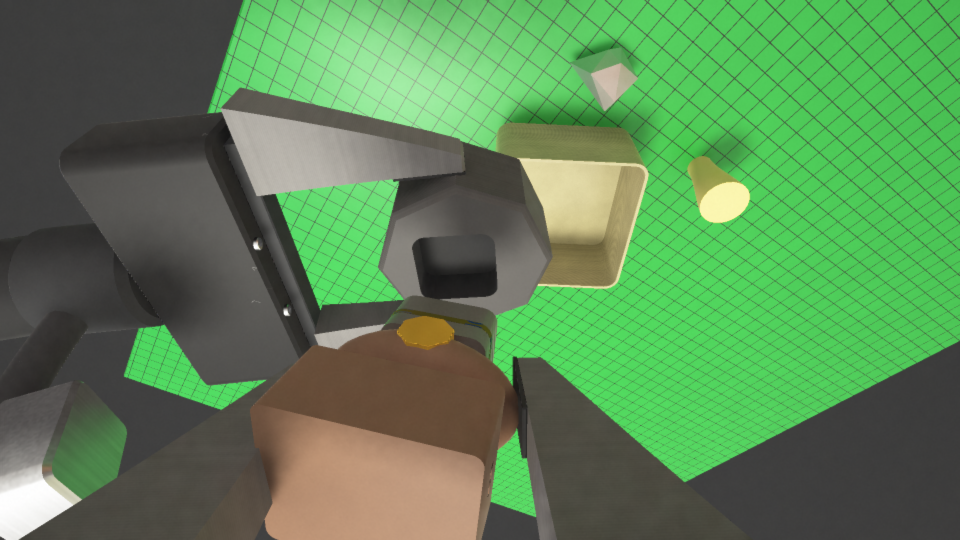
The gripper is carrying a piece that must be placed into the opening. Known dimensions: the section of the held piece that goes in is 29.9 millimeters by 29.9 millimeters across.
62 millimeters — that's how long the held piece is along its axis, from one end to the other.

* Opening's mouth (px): (456, 268)
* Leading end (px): (448, 341)
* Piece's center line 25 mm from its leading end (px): (422, 390)
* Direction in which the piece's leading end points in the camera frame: [0.22, -0.39, 0.89]
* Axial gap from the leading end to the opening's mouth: 43.3 mm
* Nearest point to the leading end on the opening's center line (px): (451, 353)
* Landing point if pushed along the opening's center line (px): (453, 257)
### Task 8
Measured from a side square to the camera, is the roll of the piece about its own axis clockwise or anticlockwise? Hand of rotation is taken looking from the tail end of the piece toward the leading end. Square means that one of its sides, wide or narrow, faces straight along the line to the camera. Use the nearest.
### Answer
Anticlockwise
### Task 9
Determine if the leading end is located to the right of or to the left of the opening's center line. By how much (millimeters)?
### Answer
1.3 mm left
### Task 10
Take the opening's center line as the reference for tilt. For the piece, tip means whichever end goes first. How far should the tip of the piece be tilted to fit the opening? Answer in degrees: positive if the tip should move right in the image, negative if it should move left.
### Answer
-14°
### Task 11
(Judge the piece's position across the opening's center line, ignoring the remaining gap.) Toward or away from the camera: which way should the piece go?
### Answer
Away from the camera
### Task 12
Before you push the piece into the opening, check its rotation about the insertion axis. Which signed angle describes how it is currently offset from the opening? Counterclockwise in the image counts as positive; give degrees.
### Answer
-8°
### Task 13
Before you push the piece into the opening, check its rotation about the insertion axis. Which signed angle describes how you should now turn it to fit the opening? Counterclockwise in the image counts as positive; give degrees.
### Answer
+8°
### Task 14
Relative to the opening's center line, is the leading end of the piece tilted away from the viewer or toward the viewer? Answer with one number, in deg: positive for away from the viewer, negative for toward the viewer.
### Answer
15
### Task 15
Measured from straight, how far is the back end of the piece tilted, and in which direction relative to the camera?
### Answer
15°, toward the camera
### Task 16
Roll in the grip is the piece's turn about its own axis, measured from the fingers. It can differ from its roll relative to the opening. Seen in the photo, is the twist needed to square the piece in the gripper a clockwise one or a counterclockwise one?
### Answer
It's a counterclockwise twist.
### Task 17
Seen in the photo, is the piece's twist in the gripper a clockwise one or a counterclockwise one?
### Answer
It's a clockwise twist.
